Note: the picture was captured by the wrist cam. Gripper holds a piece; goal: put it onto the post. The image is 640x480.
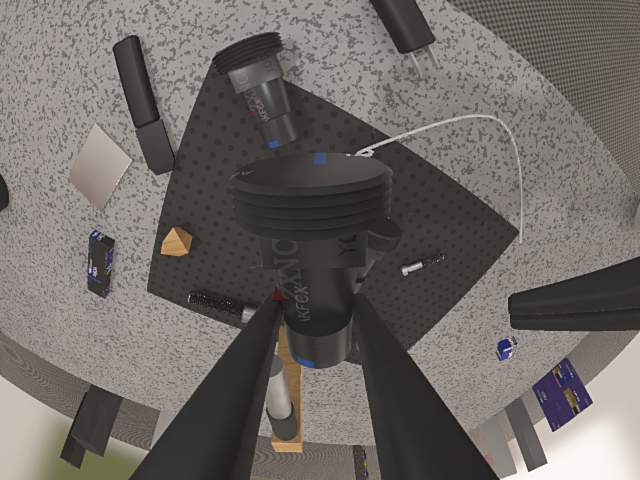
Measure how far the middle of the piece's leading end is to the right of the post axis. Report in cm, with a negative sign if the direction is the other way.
+2.19
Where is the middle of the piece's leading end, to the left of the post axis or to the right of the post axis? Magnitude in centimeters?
2.19 cm right
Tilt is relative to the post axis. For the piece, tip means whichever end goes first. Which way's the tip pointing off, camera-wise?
Toward the camera.
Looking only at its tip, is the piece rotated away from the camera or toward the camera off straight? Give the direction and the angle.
Toward the camera, 6°
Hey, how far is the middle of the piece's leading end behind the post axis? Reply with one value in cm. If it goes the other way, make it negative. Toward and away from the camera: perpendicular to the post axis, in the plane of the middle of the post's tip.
-2.23
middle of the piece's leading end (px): (319, 345)
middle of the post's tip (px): (268, 365)
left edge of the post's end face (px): (253, 366)
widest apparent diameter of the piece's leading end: 62 px
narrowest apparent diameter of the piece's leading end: 45 px
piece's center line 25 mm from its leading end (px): (316, 288)
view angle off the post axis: 34°
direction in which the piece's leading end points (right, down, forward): [0.03, 0.89, 0.46]
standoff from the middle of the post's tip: 4.09 cm
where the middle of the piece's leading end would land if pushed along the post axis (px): (320, 397)
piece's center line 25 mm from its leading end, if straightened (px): (318, 293)
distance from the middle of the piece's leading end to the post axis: 3.12 cm
